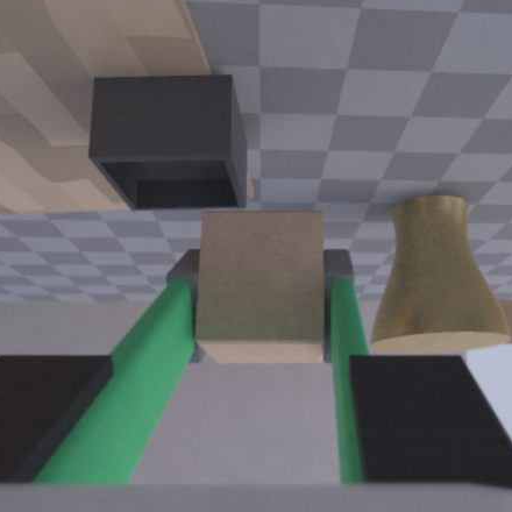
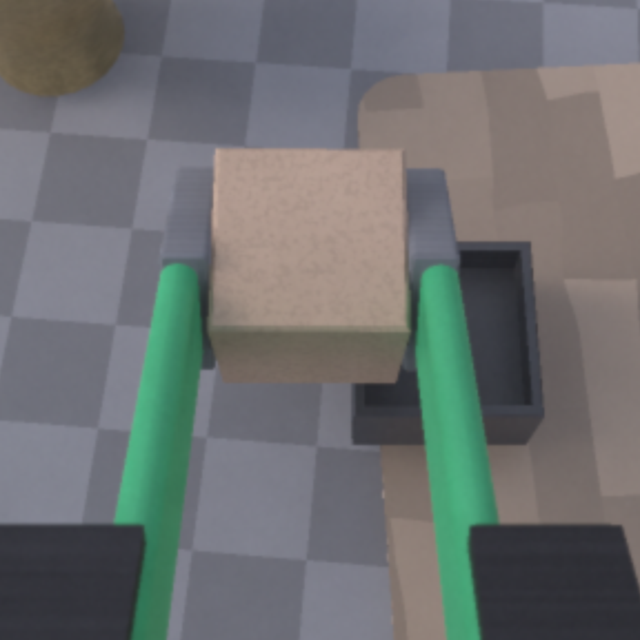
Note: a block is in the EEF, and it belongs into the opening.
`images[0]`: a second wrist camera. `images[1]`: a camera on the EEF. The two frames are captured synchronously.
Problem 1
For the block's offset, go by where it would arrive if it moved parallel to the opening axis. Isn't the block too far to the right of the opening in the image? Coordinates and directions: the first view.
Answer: Yes

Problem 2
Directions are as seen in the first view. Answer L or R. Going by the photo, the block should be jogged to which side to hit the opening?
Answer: L

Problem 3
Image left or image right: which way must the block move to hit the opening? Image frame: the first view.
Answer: Image left

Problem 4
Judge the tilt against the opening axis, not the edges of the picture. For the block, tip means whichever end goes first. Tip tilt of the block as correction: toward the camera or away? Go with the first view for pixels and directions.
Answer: As correction, the tip should be tilted 2° toward the camera.

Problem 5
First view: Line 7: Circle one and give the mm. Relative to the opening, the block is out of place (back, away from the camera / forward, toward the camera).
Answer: Forward, toward the camera, 4 mm

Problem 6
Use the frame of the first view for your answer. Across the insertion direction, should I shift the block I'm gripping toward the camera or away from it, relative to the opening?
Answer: I should shift it away from the camera.

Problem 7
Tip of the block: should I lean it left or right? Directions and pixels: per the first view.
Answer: Left.
